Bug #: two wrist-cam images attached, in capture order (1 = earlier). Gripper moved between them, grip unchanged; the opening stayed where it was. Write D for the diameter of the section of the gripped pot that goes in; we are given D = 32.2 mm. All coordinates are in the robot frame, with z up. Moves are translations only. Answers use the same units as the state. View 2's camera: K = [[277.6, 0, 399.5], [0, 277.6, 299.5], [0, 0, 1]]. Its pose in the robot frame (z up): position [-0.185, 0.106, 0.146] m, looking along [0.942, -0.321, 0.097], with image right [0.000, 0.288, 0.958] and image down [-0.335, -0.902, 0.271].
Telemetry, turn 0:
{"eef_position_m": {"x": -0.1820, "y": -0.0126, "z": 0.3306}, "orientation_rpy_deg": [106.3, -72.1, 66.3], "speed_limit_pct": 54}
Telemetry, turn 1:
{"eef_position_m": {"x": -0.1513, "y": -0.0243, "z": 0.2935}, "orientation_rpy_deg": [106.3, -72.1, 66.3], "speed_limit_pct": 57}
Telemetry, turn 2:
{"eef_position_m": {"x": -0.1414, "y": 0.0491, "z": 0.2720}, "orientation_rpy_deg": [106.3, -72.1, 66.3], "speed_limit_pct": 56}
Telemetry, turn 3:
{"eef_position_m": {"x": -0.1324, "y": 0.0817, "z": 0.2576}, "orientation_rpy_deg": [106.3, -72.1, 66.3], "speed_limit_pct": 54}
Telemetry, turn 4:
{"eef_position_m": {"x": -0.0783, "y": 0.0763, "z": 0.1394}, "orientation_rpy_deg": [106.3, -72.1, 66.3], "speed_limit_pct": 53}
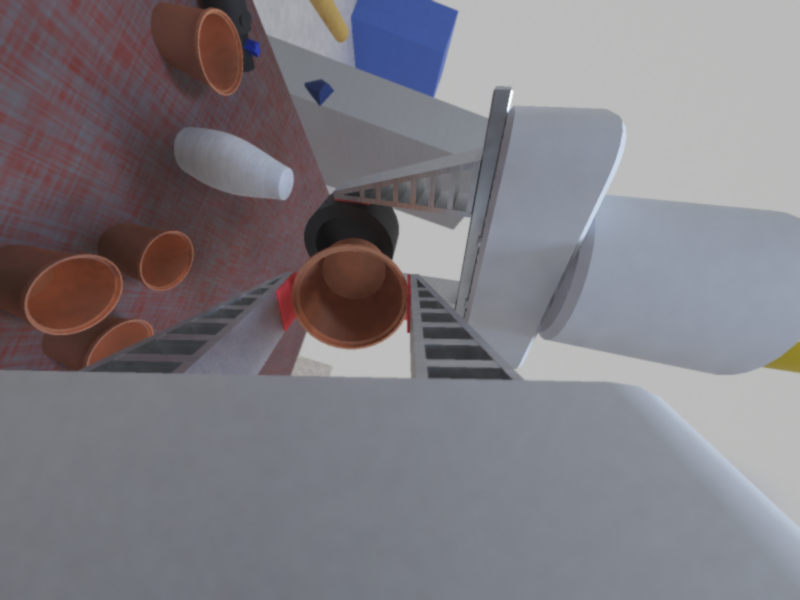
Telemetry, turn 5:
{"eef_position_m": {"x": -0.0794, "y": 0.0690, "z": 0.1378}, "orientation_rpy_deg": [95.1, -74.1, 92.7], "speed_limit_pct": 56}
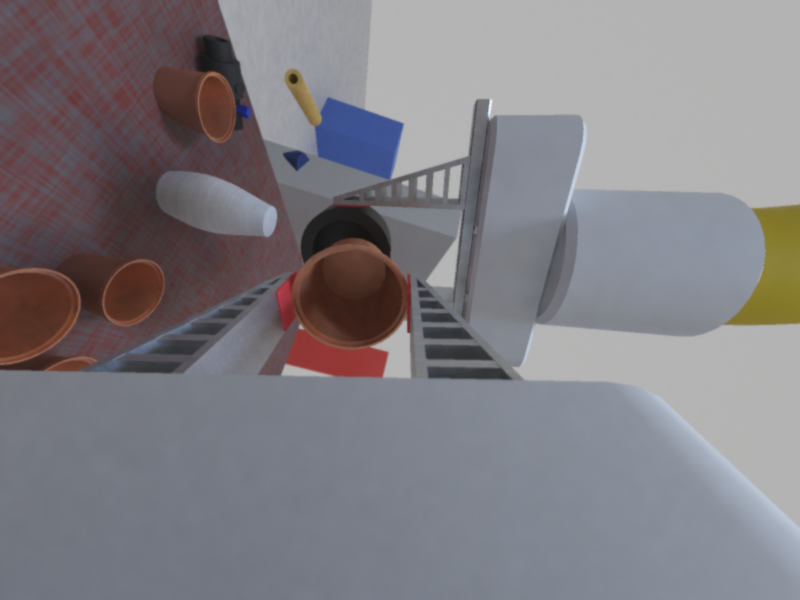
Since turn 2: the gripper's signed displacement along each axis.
{"x": 0.0620, "y": 0.0199, "z": -0.1342}
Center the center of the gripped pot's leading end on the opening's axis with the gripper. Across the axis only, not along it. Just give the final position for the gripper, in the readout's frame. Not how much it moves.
{"x": -0.0801, "y": 0.0715, "z": 0.1310}
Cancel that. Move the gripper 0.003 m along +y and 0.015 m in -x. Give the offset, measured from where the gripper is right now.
{"x": -0.0150, "y": 0.0030, "z": 0.0000}
